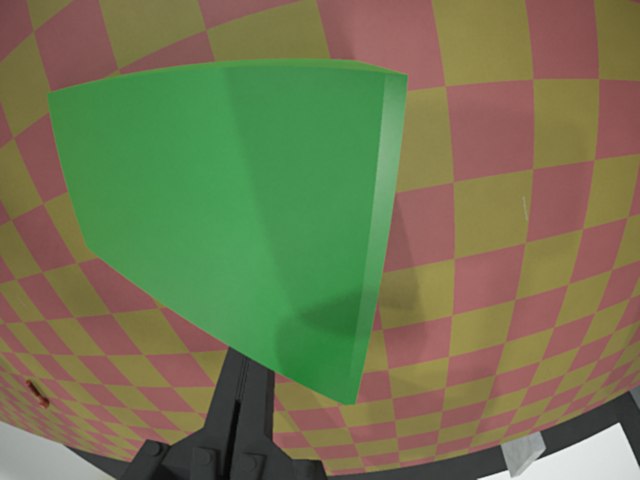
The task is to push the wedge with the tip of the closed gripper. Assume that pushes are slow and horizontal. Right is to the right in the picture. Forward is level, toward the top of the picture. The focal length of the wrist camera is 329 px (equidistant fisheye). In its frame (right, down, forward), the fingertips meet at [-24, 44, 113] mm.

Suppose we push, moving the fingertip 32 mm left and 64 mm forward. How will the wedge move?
It slides, and turns clockwise by about 30° (seen from above).

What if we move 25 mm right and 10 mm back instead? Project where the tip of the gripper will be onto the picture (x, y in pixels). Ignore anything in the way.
[321, 376]
